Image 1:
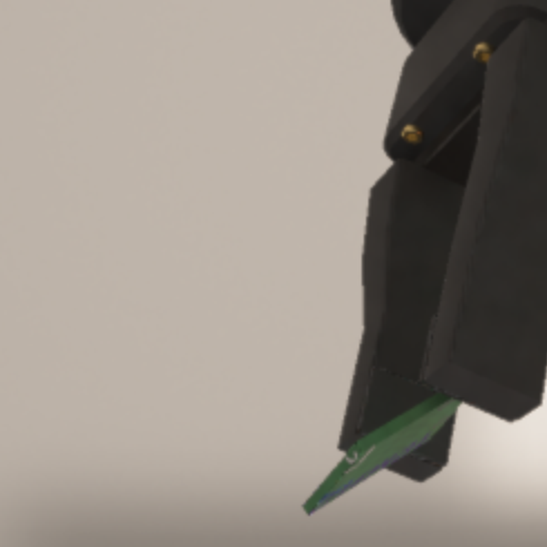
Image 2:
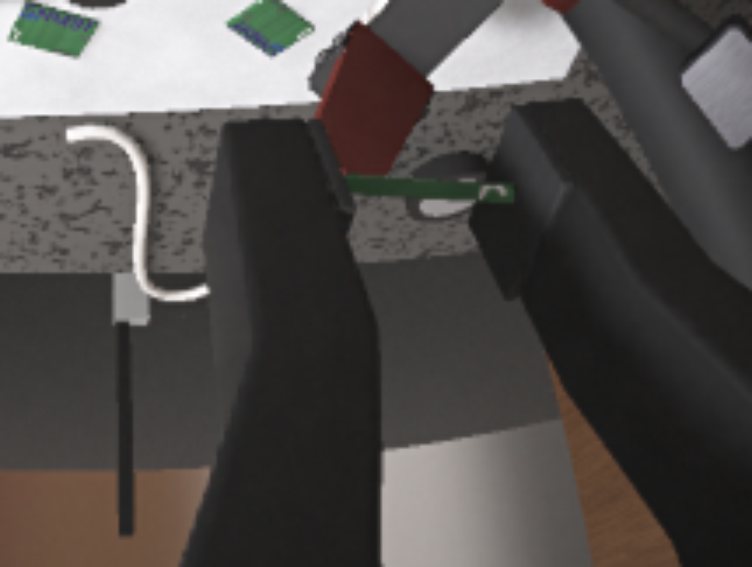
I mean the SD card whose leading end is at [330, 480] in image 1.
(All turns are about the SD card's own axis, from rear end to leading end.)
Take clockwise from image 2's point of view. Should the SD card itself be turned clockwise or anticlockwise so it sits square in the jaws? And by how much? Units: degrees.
Anticlockwise, 8°
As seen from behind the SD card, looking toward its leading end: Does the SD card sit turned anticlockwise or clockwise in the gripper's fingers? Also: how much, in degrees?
Clockwise, 8°
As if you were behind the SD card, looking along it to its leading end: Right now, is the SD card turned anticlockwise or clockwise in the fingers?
Clockwise
